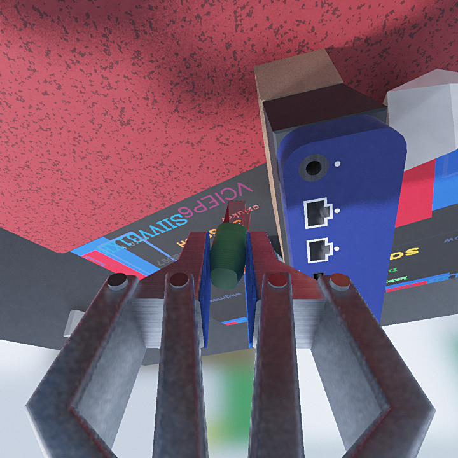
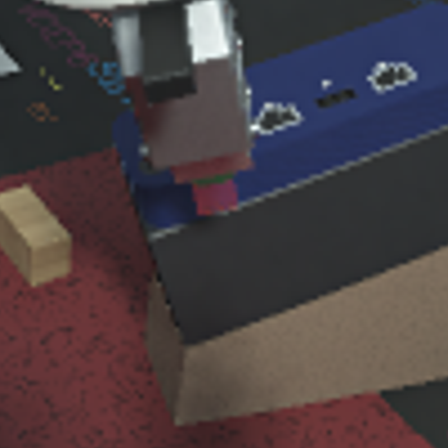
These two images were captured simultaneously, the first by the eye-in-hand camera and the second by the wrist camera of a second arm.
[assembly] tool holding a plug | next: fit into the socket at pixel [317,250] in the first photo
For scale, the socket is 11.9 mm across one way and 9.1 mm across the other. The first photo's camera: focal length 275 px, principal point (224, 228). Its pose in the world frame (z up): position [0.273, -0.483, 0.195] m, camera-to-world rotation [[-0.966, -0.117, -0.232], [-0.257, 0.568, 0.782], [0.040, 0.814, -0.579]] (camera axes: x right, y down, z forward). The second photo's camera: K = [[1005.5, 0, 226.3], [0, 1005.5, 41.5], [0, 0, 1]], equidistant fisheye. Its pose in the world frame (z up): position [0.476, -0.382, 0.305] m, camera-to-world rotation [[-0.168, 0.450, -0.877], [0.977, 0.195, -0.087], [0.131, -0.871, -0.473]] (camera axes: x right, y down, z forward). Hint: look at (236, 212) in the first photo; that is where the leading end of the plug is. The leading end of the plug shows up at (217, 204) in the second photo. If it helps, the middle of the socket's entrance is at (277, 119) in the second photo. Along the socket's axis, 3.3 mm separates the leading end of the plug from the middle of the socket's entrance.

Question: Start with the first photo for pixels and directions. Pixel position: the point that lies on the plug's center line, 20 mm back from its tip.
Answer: (230, 246)
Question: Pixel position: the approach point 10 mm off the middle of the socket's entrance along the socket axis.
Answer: (322, 266)
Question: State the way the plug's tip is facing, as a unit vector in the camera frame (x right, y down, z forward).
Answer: [0.15, -0.64, 0.76]
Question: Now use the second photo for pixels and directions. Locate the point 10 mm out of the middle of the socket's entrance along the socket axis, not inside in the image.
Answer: (272, 95)
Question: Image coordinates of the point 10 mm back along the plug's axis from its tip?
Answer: (213, 182)
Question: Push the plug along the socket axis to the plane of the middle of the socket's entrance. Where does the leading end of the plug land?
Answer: (219, 212)
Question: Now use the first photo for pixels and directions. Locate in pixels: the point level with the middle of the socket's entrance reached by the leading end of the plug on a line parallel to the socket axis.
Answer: (236, 208)
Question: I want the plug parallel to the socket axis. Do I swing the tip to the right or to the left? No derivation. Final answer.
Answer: Left
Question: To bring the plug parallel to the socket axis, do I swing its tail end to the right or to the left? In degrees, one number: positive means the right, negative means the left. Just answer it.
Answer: 7.3
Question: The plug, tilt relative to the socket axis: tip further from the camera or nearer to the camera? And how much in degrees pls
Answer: 1.9 degrees nearer
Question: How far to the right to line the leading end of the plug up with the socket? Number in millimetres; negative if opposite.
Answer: 29.9
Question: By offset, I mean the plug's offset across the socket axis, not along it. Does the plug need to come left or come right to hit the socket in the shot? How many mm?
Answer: Right, 29.9 mm
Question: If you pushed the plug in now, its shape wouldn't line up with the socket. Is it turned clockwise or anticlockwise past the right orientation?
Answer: It's turned clockwise past it.
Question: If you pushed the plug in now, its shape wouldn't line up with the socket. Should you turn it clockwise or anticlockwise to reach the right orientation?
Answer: Turn it anticlockwise.
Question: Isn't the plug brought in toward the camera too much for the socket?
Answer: Yes
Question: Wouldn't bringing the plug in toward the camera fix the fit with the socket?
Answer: No
